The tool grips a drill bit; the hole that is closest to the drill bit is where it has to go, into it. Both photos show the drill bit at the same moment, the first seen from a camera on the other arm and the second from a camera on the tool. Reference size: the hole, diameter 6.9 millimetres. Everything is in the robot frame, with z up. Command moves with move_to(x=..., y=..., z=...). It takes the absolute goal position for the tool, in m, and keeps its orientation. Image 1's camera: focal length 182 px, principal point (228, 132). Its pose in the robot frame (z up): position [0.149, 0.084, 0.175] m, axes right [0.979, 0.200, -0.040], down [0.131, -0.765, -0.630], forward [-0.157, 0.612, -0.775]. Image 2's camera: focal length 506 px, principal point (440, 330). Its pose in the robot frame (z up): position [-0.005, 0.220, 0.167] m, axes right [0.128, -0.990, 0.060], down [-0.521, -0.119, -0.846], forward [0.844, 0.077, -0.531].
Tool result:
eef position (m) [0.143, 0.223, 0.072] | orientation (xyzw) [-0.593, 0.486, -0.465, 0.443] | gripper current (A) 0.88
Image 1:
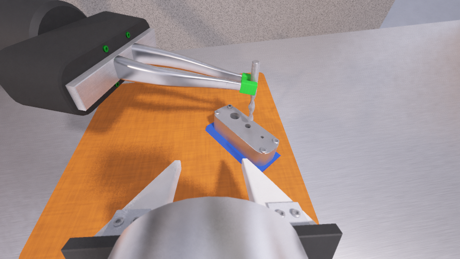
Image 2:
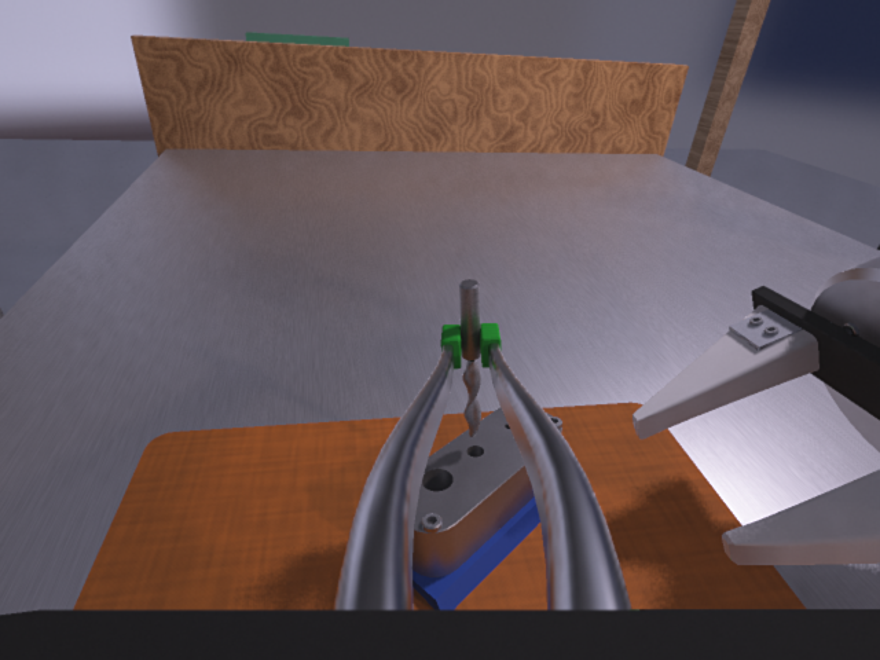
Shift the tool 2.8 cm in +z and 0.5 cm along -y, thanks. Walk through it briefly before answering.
Now at [0.143, 0.223, 0.072]
Move by [0.000, -0.005, 0.028]
x: 0.143 + 0.000 = 0.143
y: 0.223 - 0.005 = 0.218
z: 0.072 + 0.028 = 0.100
Answer: move_to(x=0.143, y=0.218, z=0.100)
